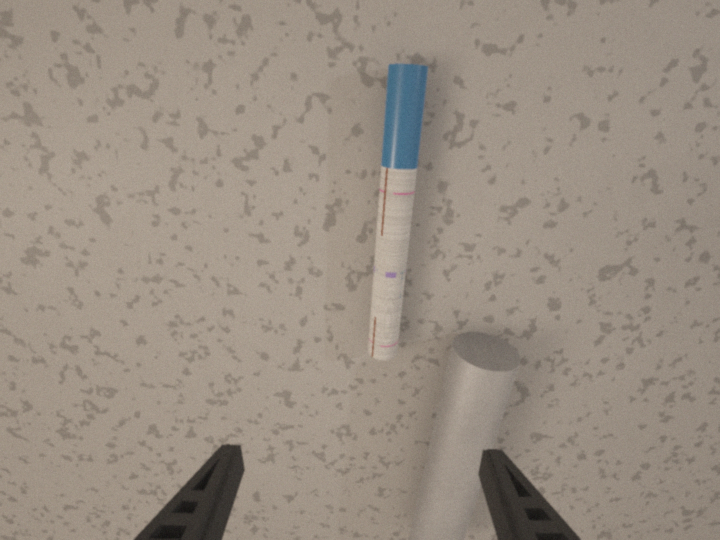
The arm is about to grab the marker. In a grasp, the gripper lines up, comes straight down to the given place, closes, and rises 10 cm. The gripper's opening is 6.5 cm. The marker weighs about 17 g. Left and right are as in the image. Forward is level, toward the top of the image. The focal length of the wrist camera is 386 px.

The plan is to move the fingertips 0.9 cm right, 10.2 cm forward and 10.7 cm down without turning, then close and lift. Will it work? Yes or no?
Yes

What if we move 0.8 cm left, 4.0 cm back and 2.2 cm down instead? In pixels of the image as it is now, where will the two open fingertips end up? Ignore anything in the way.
[253, 482] and [429, 486]

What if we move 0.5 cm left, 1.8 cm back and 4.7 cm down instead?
[269, 391] and [429, 393]

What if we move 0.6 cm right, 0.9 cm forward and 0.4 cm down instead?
[266, 422] and [503, 426]
